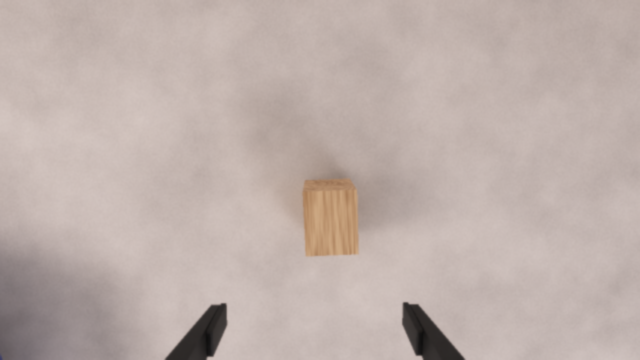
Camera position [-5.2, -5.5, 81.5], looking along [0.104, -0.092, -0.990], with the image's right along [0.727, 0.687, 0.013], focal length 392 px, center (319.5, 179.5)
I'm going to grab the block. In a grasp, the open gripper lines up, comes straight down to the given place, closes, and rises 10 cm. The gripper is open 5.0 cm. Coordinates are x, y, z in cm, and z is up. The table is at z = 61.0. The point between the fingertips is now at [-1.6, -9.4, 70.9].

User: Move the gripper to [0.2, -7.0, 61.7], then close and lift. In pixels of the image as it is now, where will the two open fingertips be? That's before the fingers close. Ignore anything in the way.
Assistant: [322, 219] and [418, 218]

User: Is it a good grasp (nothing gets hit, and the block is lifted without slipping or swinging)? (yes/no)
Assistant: no

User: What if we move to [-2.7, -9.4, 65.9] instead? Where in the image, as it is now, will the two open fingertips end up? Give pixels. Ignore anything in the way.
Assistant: [232, 236] and [354, 236]
